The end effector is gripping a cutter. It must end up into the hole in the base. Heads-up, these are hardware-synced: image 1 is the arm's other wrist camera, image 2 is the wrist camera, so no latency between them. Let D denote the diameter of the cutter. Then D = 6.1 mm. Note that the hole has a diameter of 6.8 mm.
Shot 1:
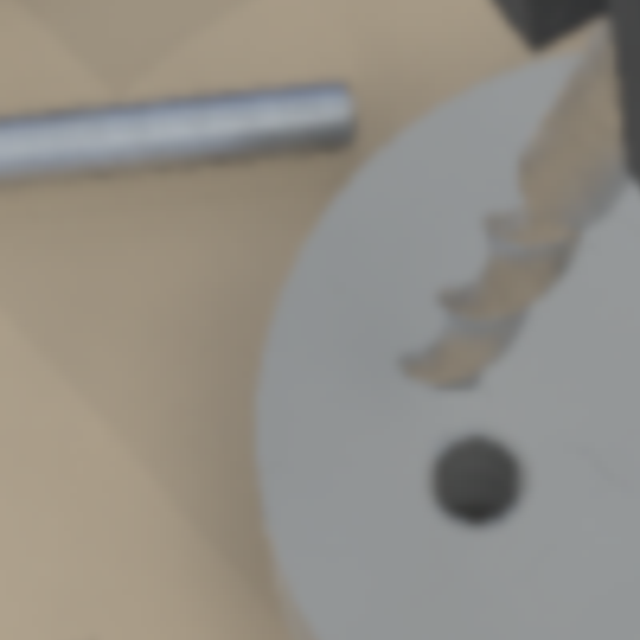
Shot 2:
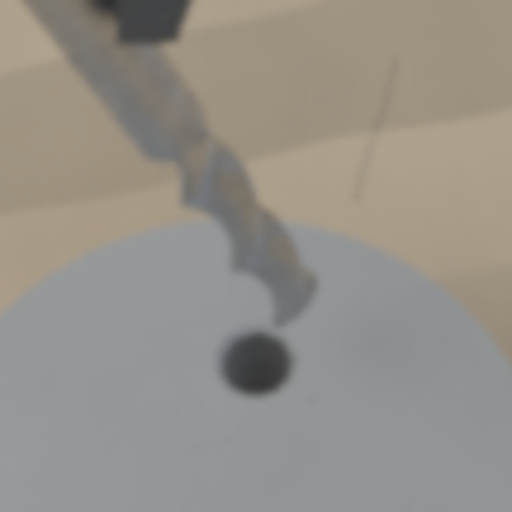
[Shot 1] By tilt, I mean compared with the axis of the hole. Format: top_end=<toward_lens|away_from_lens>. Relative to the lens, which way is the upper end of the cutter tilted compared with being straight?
top_end=toward_lens
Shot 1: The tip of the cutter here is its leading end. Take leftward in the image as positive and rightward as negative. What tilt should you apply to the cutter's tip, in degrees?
-10°
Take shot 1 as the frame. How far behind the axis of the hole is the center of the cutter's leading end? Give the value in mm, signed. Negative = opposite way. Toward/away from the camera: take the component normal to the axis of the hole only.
4.0
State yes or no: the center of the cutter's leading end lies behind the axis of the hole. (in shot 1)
yes
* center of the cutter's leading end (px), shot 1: (439, 370)
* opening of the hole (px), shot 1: (476, 477)
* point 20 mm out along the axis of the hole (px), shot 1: (483, 390)
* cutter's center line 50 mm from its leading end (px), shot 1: (604, 126)
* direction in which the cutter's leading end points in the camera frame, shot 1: [-0.26, 0.32, 0.91]
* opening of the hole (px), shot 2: (256, 361)
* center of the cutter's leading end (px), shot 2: (295, 300)
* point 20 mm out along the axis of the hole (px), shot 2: (230, 268)
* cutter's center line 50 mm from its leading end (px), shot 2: (134, 78)
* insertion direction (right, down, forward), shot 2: [0.18, 0.53, 0.83]
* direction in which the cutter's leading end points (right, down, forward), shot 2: [0.32, 0.41, 0.86]
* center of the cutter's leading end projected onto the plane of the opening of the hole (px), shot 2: (307, 355)
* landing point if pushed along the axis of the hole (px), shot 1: (438, 423)
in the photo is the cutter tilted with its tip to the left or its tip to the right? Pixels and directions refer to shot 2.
right
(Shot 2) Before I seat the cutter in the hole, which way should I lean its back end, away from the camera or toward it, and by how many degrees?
Away from the camera, by 5 degrees.
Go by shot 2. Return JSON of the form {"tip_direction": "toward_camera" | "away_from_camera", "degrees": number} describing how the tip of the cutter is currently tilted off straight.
{"tip_direction": "away_from_camera", "degrees": 5}
